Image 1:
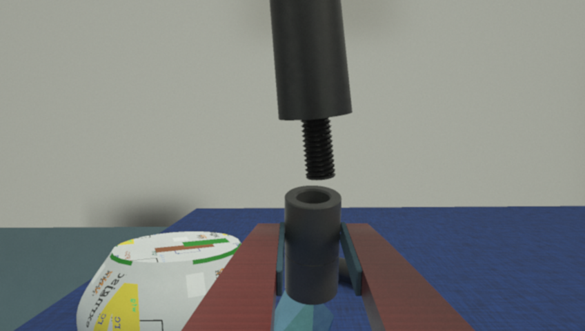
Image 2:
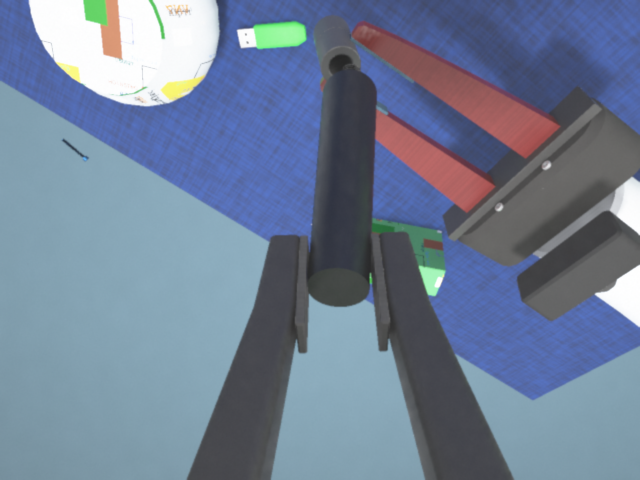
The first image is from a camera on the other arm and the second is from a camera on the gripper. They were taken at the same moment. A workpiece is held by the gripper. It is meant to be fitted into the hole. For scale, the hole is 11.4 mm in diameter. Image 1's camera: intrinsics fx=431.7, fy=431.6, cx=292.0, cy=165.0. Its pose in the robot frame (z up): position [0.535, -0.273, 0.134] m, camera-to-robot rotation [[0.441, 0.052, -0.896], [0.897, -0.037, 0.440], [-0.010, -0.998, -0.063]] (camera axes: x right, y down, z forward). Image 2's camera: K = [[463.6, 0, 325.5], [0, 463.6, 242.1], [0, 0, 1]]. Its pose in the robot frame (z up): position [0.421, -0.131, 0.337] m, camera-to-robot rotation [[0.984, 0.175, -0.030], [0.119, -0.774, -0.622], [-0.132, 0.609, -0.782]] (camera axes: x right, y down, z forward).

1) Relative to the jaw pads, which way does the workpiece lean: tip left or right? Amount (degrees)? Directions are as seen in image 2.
right, 4°
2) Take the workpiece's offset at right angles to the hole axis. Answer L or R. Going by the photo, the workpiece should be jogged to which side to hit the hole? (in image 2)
L
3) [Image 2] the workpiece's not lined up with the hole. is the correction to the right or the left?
to the left
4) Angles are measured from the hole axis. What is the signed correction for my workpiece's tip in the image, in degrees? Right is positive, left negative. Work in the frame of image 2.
-10°
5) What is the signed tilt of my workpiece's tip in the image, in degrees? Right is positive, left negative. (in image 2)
10°
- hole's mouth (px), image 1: [313, 195]
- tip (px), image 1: [320, 177]
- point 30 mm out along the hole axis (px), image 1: [314, 108]
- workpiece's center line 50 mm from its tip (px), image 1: [306, 17]
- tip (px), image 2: [351, 73]
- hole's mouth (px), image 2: [341, 66]
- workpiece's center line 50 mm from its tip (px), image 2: [347, 134]
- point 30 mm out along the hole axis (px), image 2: [350, 98]
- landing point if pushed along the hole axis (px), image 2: [348, 65]
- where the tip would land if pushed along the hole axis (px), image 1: [320, 199]
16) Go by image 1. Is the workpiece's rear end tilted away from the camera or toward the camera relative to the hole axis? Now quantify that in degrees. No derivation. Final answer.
away, 8°
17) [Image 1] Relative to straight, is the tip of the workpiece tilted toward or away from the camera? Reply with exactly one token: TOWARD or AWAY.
TOWARD
